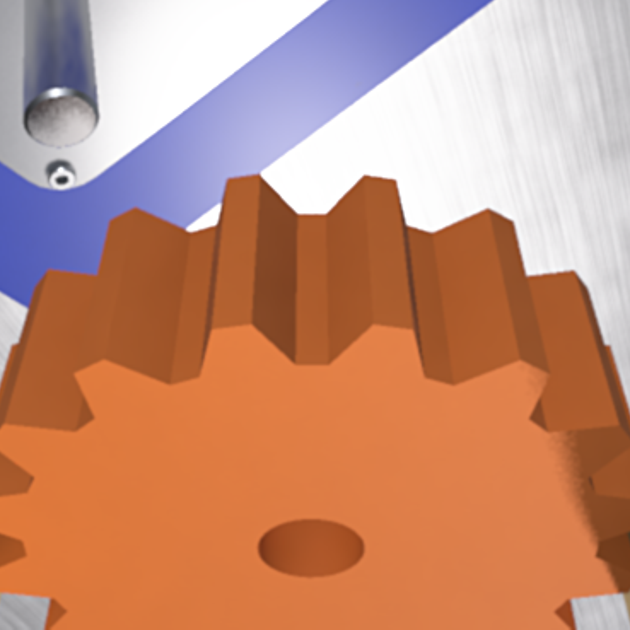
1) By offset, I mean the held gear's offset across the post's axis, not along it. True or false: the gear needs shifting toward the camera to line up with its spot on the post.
True

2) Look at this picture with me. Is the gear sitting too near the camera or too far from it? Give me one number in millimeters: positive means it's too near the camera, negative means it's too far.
-11.4 mm

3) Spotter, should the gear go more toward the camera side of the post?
Yes

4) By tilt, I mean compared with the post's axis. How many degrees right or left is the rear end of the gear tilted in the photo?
14° left.

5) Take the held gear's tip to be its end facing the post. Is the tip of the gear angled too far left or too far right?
Too far right

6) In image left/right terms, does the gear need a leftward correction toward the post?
Yes

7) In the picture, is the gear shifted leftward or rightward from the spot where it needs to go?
It's shifted rightward.

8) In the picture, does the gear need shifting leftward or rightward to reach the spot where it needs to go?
It needs shifting leftward.
